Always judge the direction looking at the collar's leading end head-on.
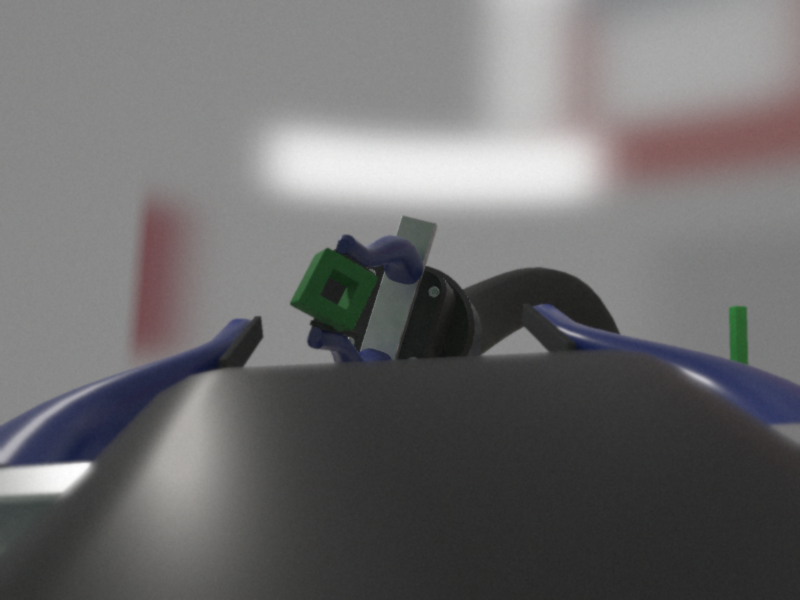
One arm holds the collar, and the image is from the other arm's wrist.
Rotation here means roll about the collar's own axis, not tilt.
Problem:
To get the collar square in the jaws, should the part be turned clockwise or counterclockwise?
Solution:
Counterclockwise
